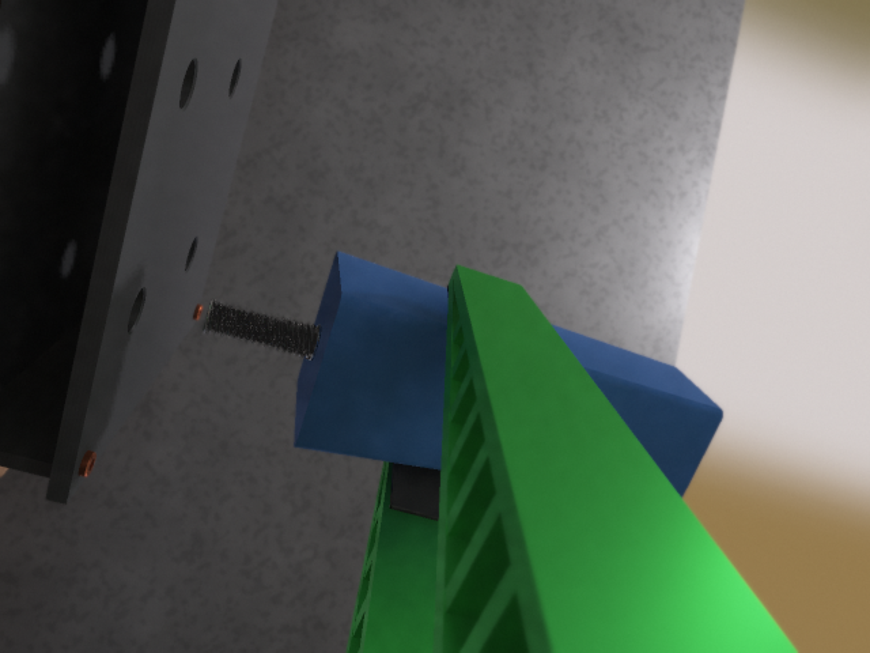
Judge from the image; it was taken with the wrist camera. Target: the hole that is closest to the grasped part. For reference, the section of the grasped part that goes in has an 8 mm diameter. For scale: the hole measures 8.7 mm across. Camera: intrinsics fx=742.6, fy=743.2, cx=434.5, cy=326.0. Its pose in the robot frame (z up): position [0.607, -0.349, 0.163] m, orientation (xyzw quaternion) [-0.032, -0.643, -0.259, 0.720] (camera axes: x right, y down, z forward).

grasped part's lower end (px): (207, 315)
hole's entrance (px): (137, 310)
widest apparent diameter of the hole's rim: 46 px
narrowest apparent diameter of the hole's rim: 10 px
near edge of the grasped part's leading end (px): (206, 314)
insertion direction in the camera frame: [-0.94, -0.29, -0.17]
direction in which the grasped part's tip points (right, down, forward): [-0.93, -0.25, -0.25]
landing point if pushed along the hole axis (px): (148, 298)
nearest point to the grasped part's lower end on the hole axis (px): (198, 328)
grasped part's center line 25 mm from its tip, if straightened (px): (326, 350)

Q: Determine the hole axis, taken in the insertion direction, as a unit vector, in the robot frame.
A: [0.00, 0.00, -1.00]

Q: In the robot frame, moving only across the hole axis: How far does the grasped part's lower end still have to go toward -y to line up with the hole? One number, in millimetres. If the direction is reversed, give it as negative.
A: 0.2

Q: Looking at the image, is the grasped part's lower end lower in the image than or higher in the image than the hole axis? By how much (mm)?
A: 2.9 mm higher

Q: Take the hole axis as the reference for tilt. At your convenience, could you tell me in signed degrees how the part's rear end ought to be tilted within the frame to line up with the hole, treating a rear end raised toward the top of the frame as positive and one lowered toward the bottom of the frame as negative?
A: -2°

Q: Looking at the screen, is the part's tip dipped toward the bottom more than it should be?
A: Yes

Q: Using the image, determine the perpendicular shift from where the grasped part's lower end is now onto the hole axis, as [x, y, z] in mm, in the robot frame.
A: [6.9, -0.2, 0.0]

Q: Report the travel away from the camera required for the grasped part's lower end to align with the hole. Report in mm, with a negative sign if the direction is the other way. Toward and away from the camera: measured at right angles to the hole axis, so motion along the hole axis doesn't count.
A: -6.2

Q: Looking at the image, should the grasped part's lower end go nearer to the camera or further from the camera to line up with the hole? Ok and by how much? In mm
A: 6.2 mm nearer

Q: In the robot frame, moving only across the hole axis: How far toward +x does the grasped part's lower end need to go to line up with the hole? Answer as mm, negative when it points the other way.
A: 6.9
